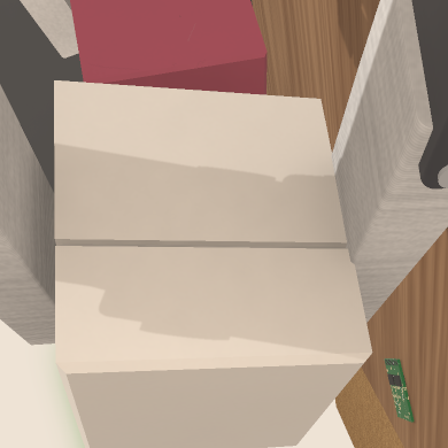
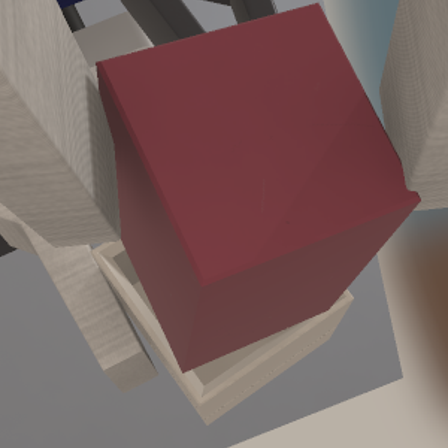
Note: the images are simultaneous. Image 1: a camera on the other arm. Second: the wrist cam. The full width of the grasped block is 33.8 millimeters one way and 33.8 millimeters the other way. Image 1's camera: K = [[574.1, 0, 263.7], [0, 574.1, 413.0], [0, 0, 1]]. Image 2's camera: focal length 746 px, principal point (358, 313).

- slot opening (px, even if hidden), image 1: (185, 182)
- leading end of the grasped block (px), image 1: (188, 141)
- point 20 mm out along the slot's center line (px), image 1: (178, 105)
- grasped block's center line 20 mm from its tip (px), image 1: (171, 73)
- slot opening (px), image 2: (224, 275)
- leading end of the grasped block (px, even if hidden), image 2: (224, 270)
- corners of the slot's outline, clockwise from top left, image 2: (110, 254), (244, 173), (334, 294), (203, 384)
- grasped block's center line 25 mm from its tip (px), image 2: (236, 228)
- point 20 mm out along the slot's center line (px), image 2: (223, 247)
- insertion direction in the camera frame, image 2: [-0.16, 0.23, 0.96]
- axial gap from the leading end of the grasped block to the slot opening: 12.7 mm
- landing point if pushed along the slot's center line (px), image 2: (224, 286)
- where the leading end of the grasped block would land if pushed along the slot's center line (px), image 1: (193, 191)

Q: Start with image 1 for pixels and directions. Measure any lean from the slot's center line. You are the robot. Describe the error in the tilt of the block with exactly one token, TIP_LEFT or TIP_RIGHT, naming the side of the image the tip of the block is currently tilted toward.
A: TIP_RIGHT

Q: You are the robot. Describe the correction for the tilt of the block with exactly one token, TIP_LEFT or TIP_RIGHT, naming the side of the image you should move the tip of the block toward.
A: TIP_LEFT

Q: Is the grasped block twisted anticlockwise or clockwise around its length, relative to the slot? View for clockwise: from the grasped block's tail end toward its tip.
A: clockwise

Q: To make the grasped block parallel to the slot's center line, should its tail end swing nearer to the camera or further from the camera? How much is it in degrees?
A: 1° nearer

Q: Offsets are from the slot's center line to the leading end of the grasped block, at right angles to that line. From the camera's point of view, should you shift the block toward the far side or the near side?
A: The near side

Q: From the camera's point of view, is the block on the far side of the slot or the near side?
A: The far side

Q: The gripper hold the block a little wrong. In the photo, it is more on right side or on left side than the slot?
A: Right side

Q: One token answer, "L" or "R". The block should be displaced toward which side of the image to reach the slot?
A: L

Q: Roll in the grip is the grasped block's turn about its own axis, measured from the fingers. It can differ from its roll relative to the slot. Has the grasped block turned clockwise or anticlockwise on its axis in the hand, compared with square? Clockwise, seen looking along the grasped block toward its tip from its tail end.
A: anticlockwise
